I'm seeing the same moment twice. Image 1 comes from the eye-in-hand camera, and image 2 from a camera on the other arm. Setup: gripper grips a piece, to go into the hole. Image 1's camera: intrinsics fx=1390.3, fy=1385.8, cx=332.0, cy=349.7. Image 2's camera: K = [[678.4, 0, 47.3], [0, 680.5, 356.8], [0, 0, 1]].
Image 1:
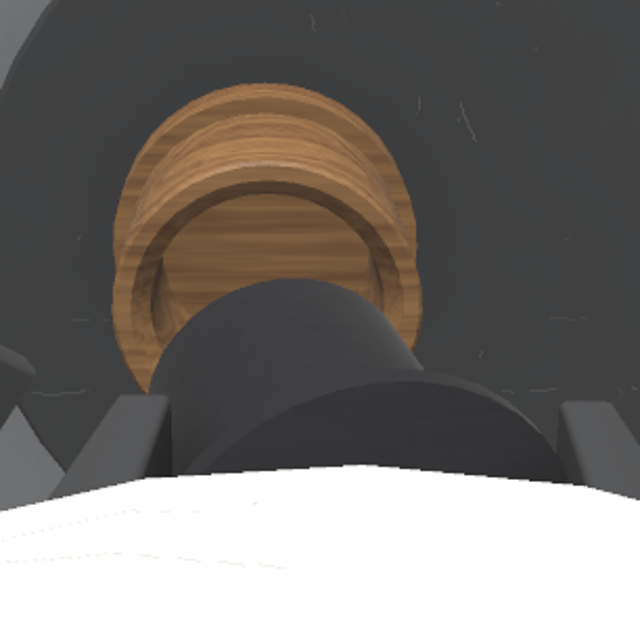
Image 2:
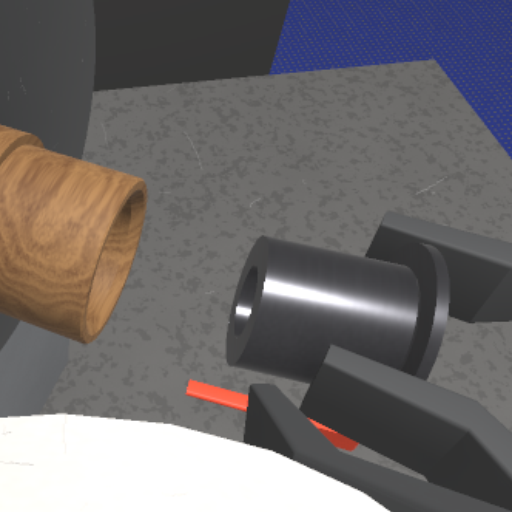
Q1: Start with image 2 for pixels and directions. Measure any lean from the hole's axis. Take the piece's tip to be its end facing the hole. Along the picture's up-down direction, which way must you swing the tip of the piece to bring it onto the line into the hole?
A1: Upward
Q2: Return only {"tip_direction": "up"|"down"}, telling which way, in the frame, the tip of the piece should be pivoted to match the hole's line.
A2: {"tip_direction": "up"}
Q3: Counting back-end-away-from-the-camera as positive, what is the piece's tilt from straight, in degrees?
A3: 12 degrees
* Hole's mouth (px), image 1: (268,313)
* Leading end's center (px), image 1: (280,402)
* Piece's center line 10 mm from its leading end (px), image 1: (308,457)
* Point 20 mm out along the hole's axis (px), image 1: (270,385)
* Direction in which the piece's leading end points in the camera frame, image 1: [-0.27, -0.44, 0.86]
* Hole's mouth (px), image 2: (116,264)
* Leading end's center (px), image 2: (245,301)
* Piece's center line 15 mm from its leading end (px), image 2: (325,319)
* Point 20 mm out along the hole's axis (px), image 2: (214,297)
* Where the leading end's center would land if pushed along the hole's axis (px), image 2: (118,258)
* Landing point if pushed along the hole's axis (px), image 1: (276,307)
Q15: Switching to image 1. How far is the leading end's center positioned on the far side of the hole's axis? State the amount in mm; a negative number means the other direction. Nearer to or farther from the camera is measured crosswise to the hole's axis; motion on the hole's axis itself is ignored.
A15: -1
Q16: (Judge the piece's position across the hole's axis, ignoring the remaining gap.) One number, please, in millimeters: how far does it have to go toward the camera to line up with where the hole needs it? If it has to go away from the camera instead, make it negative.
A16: -1 mm
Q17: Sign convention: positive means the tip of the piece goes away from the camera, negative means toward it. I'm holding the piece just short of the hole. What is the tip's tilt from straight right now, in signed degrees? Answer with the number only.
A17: -6
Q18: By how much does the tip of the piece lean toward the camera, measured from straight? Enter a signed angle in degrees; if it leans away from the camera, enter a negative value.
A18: 6°
